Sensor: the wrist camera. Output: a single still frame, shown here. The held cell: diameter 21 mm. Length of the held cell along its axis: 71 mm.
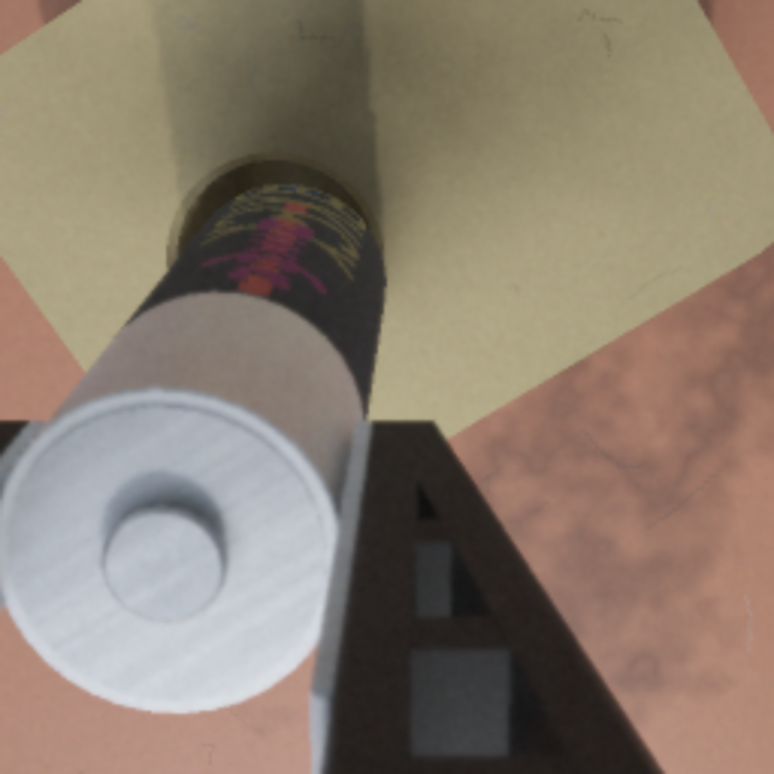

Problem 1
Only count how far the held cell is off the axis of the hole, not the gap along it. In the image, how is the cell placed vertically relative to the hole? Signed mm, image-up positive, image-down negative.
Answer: -1.8 mm
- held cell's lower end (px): (287, 282)
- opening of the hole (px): (275, 261)
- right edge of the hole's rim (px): (375, 261)
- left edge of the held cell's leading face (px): (188, 282)
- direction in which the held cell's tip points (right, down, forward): [0.00, -0.26, 0.97]
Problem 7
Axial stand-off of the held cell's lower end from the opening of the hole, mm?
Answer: Can't tell exactly when looking along the axis: probably 0 to 11 mm. A side view would settle it.
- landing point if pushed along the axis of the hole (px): (289, 277)
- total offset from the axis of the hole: 2.3 mm
